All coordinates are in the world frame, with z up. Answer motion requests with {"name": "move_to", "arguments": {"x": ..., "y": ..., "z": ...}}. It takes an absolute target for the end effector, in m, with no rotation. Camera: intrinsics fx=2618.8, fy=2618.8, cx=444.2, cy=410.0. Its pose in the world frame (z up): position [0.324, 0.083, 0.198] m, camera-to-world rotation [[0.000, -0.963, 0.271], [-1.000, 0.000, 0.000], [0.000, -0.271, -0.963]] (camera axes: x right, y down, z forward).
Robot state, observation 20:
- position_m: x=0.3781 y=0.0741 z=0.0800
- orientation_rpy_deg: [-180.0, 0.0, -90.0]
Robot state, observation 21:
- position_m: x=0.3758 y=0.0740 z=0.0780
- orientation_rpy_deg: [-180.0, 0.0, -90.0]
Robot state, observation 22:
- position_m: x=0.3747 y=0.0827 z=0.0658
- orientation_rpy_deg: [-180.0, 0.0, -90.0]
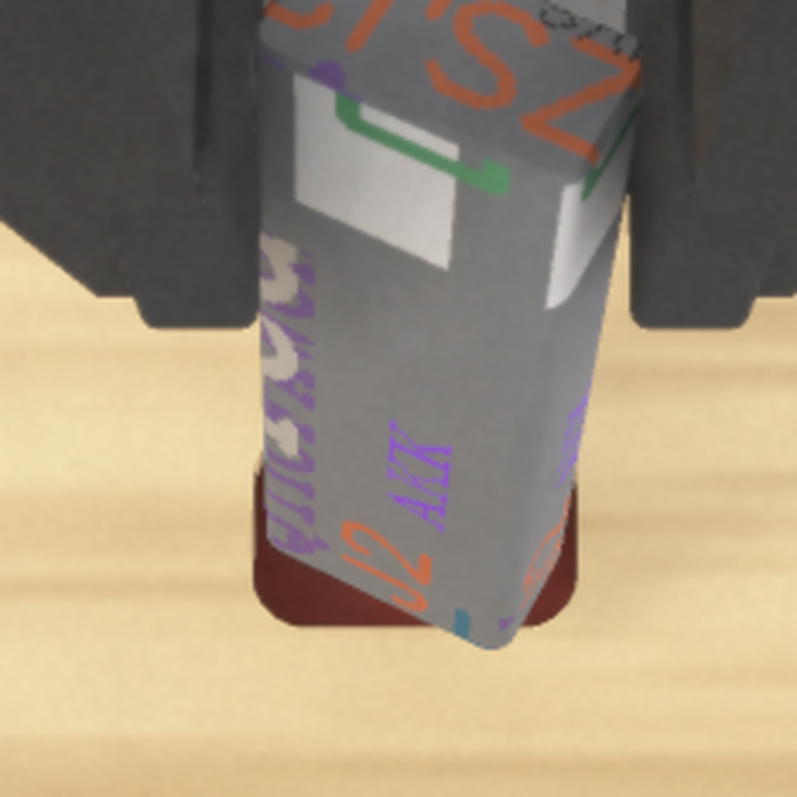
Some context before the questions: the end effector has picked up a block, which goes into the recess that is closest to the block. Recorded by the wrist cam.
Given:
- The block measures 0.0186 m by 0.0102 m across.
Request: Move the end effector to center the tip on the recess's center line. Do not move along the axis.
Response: {"name": "move_to", "arguments": {"x": 0.3786, "y": 0.0827, "z": 0.0658}}
